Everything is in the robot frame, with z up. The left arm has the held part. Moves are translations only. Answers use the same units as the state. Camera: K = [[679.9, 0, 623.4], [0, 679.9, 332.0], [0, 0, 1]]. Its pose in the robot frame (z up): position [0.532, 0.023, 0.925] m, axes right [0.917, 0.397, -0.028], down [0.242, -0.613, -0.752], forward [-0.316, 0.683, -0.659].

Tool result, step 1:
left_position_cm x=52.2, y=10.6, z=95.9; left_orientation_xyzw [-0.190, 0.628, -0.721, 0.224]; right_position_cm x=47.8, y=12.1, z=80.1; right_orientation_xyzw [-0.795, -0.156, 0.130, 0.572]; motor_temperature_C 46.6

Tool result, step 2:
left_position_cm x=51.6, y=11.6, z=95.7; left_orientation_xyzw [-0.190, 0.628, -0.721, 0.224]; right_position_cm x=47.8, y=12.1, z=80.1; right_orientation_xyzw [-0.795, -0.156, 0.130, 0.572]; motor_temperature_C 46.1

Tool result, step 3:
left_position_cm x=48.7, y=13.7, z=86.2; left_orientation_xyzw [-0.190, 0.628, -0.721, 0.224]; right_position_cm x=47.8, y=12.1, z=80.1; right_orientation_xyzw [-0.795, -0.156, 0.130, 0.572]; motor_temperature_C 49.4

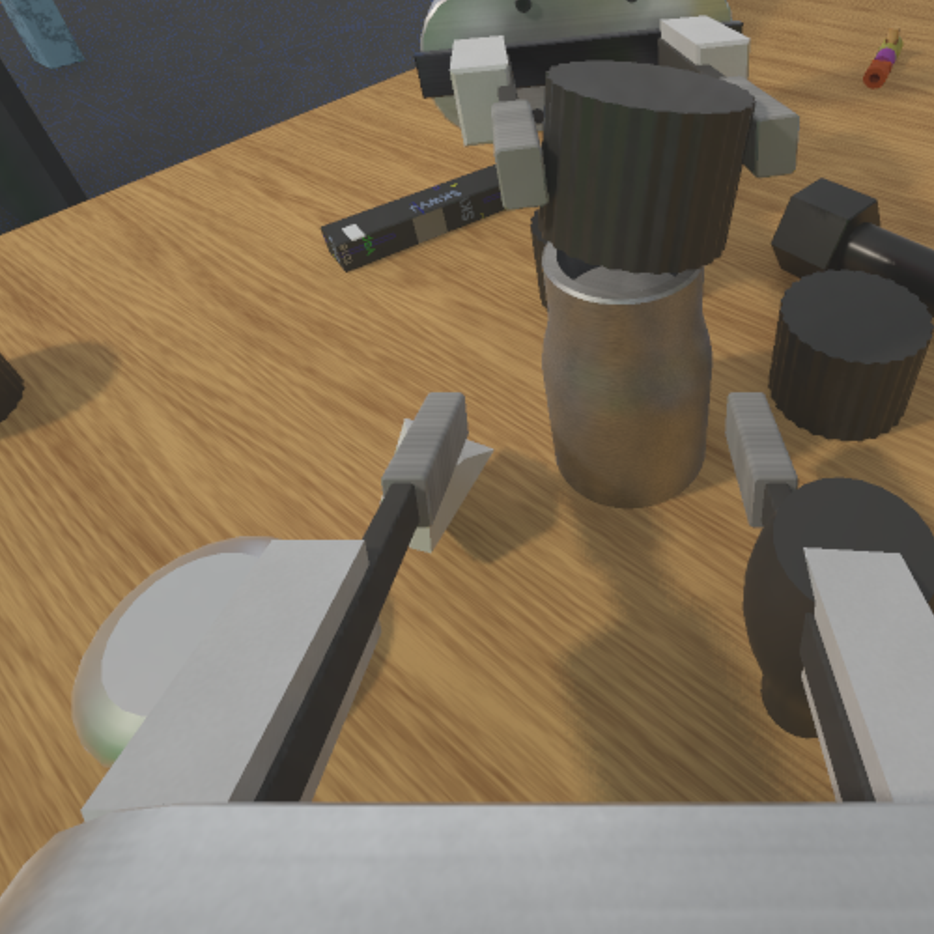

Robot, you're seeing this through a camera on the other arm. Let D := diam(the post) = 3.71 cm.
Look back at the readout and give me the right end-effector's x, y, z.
x=47.8, y=12.1, z=80.1

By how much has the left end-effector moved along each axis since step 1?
x=-3.5, y=3.1, z=-9.7

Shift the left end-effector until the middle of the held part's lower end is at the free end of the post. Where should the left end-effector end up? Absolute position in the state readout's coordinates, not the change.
x=48.5, y=13.6, z=85.7
